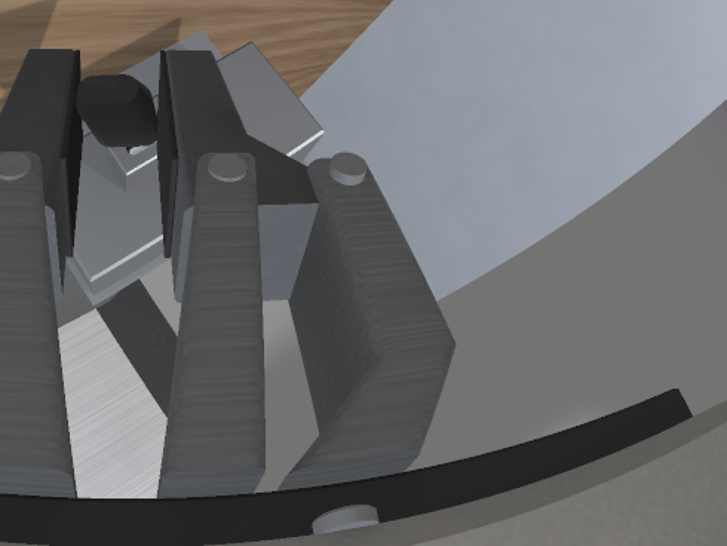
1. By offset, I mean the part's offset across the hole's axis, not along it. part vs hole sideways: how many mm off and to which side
2.7 mm, left
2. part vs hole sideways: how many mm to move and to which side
2.7 mm, right
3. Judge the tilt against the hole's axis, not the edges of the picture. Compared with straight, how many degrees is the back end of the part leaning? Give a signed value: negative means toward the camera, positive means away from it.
-10°
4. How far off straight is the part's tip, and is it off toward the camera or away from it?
10°, away from the camera
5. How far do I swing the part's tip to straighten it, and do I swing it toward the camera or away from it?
10°, toward the camera
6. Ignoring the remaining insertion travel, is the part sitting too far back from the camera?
No.
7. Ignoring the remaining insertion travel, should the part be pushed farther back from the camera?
Yes.
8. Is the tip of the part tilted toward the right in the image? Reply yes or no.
yes
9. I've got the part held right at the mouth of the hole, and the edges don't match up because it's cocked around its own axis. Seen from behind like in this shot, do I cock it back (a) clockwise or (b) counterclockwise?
b
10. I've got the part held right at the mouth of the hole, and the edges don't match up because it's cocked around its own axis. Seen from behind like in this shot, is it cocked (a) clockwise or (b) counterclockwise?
a
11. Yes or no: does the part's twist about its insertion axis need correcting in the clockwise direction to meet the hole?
No
